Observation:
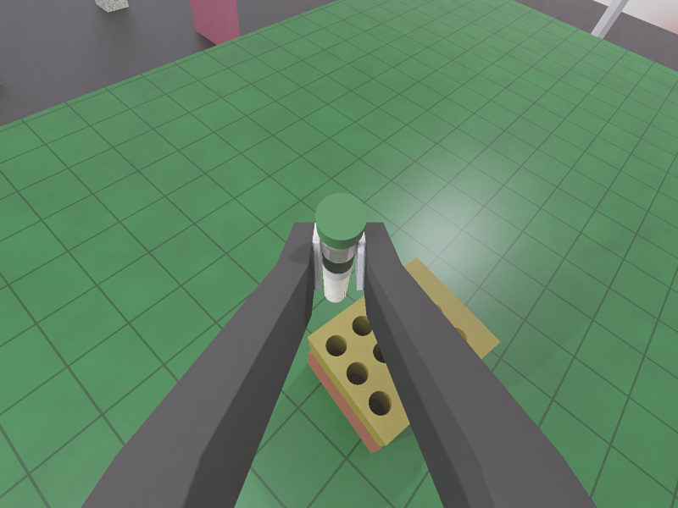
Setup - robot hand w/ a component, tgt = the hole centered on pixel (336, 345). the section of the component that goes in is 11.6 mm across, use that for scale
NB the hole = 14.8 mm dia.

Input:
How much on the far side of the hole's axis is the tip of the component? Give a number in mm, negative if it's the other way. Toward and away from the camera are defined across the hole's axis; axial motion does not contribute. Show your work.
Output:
Tip at (335, 292), hole at (336, 345)
Gap along the axis ≈ 69.4 mm
Pushed straight in, it lands at (336, 330)
Its miss has a component of 15.0 px to the far side
Scale that way ≈ 1.43 px/mm
Offset = 15.0 / 1.43 = 10.5 mm
Answer: 10.5
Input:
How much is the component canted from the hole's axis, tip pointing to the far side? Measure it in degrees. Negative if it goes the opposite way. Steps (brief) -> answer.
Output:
If it were straight, the component would be seen about 23° from end-on
It's seen about 12° from end-on
Its back end leans 23 - 12 = 11° to the near side, so its tip points to the far side
Answer: 11
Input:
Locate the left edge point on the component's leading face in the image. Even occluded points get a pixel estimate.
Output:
(325, 292)
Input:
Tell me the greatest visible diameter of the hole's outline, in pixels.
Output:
22
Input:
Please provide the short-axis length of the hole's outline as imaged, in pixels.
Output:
21
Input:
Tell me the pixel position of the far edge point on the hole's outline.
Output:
(336, 335)
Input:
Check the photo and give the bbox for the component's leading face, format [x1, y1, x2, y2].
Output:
[325, 282, 345, 301]
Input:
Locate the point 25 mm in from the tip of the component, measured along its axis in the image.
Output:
(336, 280)
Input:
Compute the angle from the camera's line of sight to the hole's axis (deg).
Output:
14
